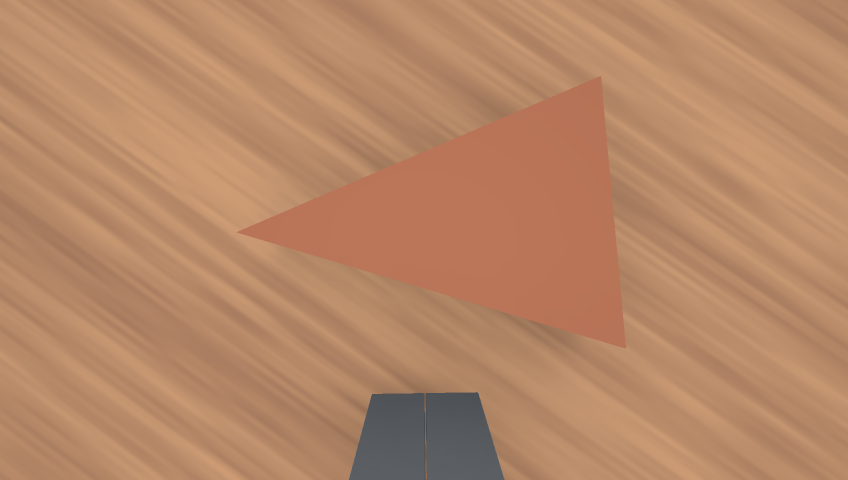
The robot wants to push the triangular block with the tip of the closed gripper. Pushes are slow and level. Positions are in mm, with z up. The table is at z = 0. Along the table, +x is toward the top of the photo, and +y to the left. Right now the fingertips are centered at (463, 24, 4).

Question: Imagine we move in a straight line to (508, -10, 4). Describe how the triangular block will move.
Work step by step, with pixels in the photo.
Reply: The push goes from (425, 425) to (599, 188).
In the photo, it goes mostly up.
The center of mass is at (480, 224). Projected to the push's height, it's at (476, 228).
The push's line passes right of the center of mass.
Pushing up, right of the center of mass, turns it counterclockwise.
Answer: It slides, and turns counterclockwise by about 45° (seen from above).
